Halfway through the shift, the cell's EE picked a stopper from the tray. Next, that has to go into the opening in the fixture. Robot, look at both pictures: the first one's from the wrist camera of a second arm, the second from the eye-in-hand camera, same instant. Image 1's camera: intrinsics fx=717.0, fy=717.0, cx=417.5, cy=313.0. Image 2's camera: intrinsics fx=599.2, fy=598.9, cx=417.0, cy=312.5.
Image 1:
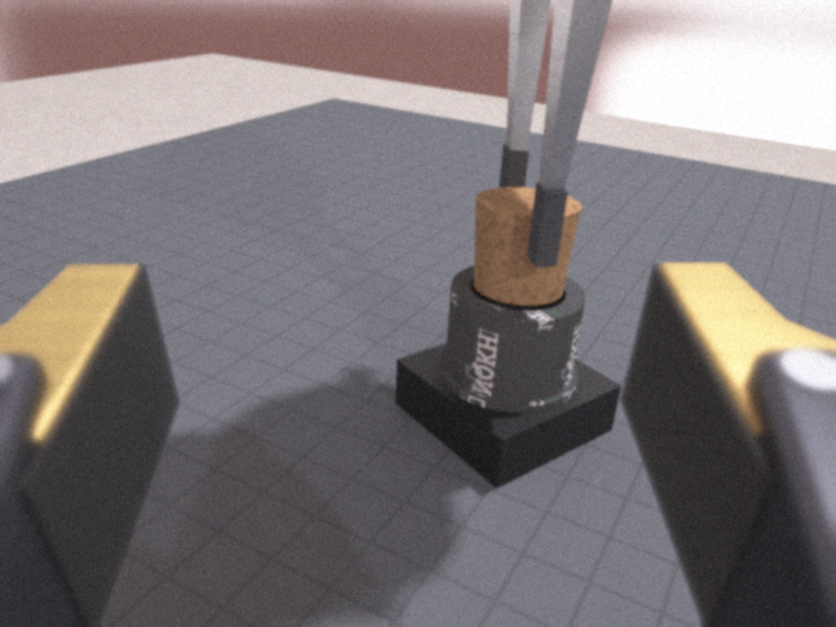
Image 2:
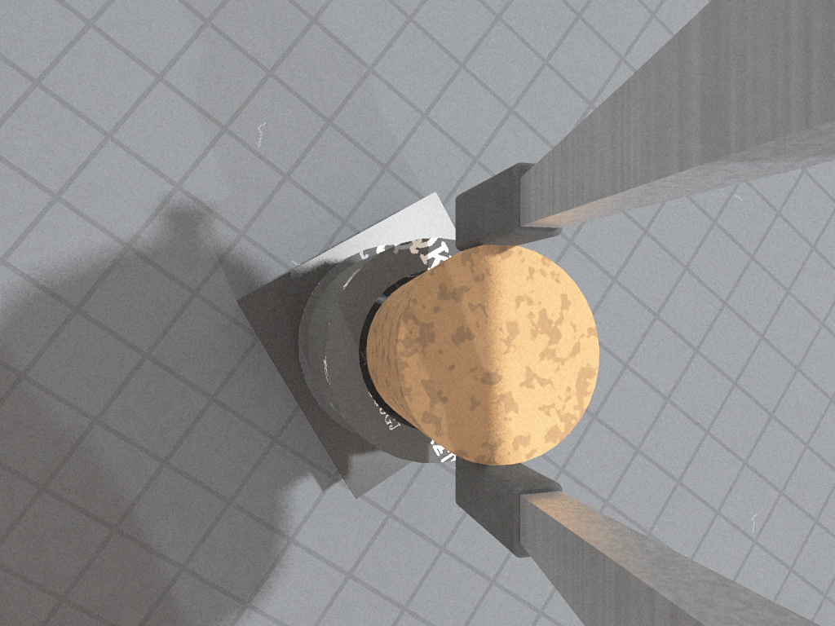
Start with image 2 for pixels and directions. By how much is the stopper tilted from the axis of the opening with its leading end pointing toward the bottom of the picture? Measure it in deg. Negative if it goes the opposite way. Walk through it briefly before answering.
Leading end at (439, 350)
20 mm back along its center line: (479, 352)
If it were straight, that would be at (478, 357)
The difference has a component of 5.1 px toward the top of the picture
At about 6.07 px/mm, that's 5.1 / 6.07 = 0.8 mm
Its rear end leans asin(0.8 / 20) = 2° that way, so its leading end points toward the bottom of the picture
Final answer: 2

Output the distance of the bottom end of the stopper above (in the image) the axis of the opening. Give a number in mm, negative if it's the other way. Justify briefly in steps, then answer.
Leading end at (439, 350), opening at (438, 350)
Gap along the axis ≈ 0.8 mm
Pushed straight in, it lands at (438, 350)
Its miss has a component of 0.3 px toward the top of the picture
Scale that way ≈ 5.05 px/mm
Offset = 0.3 / 5.05 = 0.1 mm
Final answer: 0.1

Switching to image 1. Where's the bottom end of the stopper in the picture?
(518, 286)

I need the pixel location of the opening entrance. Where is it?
(517, 288)

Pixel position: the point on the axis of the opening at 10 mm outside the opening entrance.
(521, 261)

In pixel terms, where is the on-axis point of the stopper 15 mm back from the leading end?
(523, 244)

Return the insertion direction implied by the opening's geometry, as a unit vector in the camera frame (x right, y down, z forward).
[-0.05, 0.88, 0.46]

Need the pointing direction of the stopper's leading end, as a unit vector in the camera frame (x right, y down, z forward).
[-0.05, 0.90, 0.43]

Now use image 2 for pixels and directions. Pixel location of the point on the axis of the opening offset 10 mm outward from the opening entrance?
(455, 353)

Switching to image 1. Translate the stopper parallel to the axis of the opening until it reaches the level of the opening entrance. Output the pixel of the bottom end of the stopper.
(517, 288)

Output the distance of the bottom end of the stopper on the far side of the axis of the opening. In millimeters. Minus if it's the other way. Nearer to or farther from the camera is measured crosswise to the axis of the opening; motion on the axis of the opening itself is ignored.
0.1
